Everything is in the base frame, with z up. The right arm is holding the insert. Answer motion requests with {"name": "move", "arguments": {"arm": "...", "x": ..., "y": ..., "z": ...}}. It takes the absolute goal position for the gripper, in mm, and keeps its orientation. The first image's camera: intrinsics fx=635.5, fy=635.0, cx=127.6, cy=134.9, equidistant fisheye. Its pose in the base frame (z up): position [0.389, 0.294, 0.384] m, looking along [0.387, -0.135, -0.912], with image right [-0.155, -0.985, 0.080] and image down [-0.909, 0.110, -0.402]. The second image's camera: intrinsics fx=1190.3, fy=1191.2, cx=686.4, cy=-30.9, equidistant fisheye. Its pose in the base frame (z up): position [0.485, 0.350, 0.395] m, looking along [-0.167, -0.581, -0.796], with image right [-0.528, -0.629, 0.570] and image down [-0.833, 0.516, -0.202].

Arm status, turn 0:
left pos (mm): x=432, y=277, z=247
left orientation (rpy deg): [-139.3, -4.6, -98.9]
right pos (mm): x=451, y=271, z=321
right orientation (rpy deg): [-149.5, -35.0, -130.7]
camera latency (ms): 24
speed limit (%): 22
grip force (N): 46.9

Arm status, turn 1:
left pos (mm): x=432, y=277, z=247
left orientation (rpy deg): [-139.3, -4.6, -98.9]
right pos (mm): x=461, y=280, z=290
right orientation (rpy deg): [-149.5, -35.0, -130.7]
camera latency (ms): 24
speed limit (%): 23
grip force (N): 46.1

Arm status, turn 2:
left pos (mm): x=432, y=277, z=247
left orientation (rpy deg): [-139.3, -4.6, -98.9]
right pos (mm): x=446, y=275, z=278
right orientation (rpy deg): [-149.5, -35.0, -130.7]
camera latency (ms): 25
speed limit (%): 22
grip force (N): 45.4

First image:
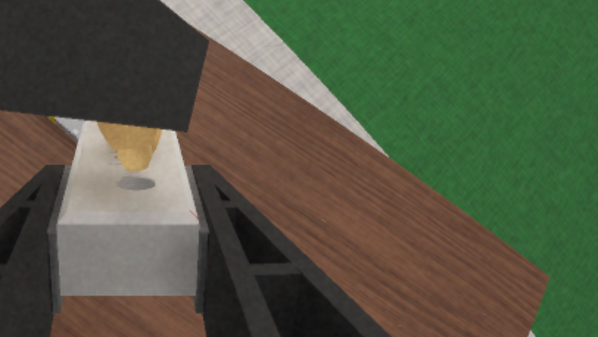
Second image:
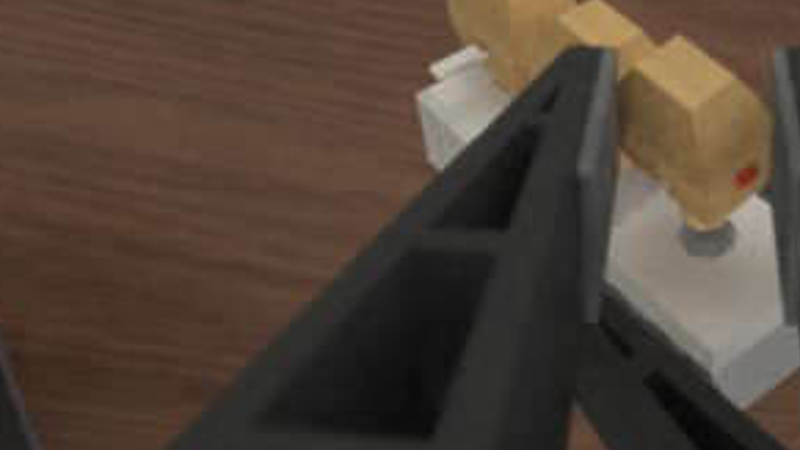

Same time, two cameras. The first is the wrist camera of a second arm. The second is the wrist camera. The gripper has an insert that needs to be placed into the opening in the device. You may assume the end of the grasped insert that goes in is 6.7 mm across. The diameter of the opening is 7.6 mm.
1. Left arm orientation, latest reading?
[-139.3, -4.6, -98.9]
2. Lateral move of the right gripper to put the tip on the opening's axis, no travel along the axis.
{"name": "move", "arguments": {"arm": "right", "x": 446, "y": 275, "z": 278}}
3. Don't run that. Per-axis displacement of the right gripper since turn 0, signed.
x=-5, y=4, z=-43
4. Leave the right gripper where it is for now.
{"name": "move", "arguments": {"arm": "right", "x": 446, "y": 275, "z": 278}}
